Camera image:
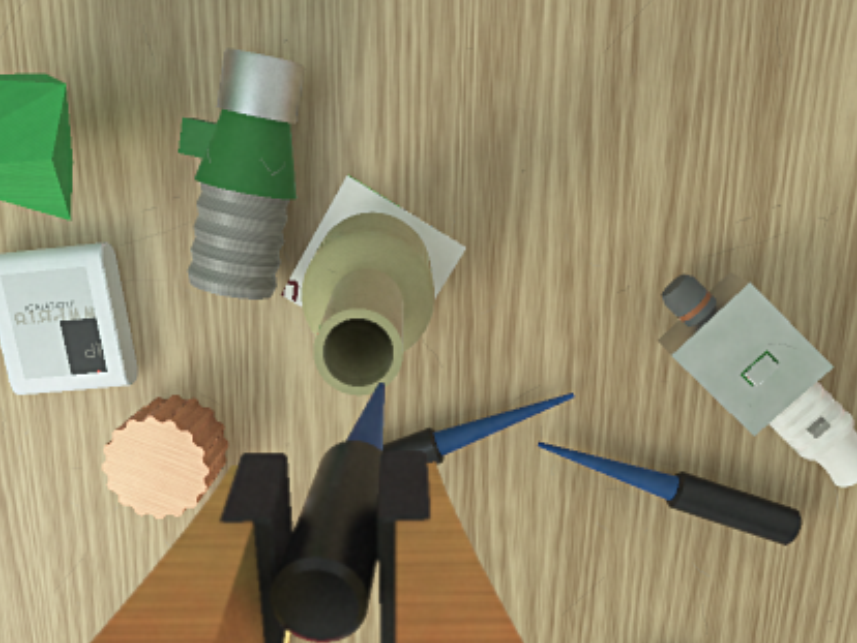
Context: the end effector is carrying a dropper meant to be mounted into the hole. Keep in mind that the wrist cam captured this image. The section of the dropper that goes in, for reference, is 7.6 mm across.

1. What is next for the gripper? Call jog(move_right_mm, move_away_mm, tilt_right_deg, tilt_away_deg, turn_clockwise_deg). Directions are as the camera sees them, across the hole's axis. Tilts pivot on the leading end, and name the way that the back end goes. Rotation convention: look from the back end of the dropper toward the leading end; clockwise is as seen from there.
jog(-5.3, -4.9, 4, -1, 0)
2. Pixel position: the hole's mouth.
(358, 352)
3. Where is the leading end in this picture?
(381, 385)
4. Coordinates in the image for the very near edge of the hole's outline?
(362, 318)
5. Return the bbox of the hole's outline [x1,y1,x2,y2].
[322, 318, 393, 386]
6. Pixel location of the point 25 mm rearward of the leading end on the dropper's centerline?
(367, 432)
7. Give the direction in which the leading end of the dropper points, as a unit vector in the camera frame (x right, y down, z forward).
[0.08, -0.36, 0.93]
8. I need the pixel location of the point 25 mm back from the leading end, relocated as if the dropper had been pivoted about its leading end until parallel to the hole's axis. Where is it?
(377, 430)
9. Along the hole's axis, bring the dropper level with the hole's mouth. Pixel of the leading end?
(381, 380)
